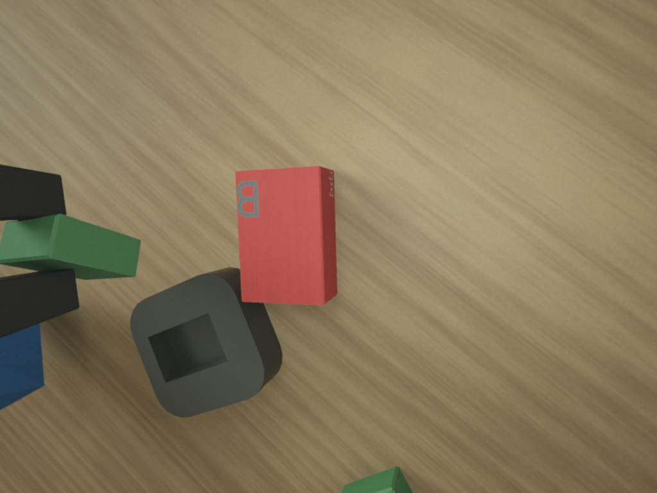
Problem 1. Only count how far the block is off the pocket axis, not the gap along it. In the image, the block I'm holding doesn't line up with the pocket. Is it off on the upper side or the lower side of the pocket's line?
upper
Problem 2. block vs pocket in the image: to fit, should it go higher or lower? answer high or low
low
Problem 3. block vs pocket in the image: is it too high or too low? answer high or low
high
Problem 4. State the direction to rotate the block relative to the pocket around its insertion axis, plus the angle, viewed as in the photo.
counterclockwise, 18°
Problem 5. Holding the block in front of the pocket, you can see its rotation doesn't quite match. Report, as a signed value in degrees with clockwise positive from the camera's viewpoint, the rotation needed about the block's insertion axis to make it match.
-18 degrees
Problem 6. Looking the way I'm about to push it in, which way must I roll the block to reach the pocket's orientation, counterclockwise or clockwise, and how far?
Counterclockwise, 18°.
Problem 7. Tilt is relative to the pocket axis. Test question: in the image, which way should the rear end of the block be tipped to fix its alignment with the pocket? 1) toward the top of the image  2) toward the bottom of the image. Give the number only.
2
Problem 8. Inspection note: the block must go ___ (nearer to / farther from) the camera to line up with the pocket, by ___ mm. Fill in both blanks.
Nearer to, 4.2 mm
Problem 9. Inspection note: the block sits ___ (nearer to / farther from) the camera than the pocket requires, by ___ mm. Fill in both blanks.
Farther from, 4.2 mm
